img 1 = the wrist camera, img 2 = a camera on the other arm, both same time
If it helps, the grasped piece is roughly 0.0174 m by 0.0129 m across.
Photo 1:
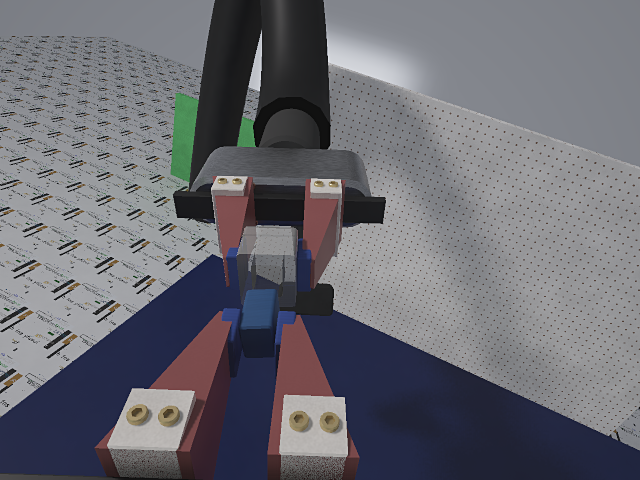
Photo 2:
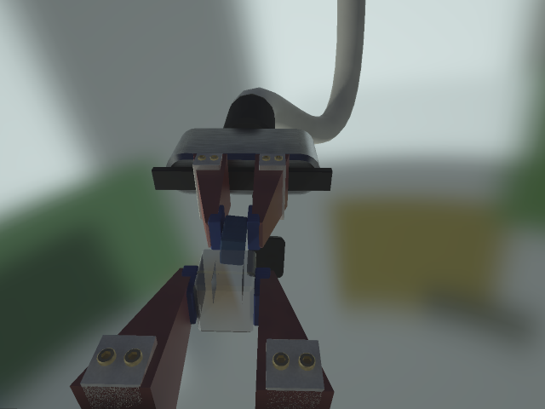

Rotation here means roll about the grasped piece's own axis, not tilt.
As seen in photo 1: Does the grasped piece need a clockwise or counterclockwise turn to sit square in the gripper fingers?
Clockwise
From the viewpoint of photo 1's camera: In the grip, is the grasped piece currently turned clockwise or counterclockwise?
Counterclockwise
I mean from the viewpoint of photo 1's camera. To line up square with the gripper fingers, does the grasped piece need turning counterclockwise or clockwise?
Clockwise
